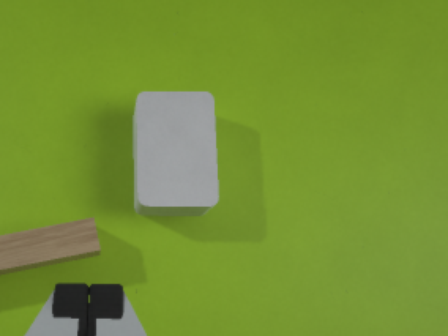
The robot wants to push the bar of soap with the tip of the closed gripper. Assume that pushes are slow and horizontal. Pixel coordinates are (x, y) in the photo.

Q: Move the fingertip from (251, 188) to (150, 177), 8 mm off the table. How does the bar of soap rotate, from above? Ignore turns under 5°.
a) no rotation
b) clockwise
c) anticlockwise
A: b
